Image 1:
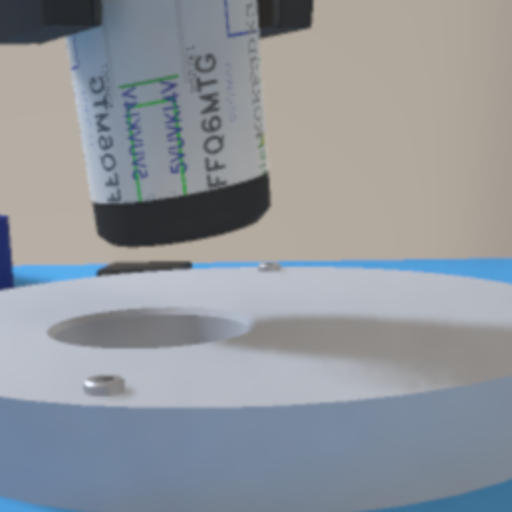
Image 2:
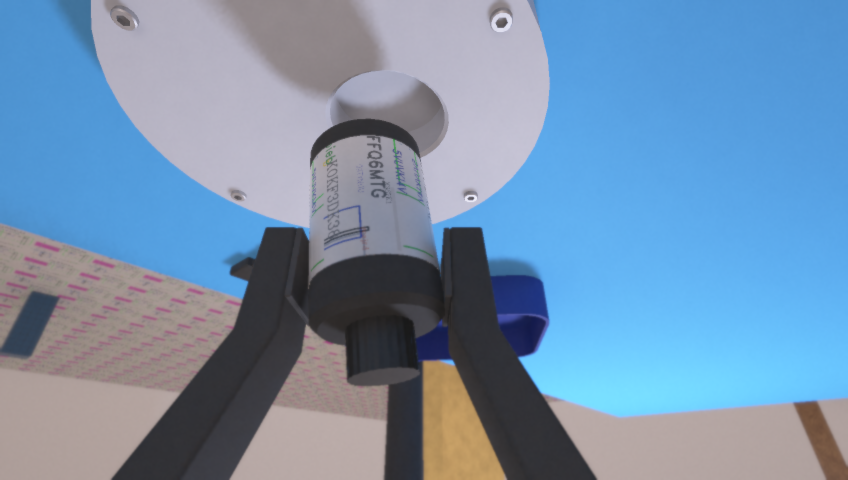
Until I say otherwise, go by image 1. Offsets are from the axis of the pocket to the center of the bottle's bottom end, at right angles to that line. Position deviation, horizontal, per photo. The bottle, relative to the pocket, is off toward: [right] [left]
Right
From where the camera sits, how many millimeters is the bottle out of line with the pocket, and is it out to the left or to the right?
7 mm, to the right
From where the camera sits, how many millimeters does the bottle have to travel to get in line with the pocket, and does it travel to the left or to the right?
7 mm, to the left
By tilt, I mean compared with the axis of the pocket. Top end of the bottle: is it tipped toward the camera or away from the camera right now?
toward
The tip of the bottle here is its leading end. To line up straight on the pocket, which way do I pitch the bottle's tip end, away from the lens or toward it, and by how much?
Toward the lens, 4°
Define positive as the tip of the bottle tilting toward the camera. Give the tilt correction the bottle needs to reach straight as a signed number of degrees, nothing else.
4
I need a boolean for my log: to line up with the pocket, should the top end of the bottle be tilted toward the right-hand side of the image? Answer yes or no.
yes
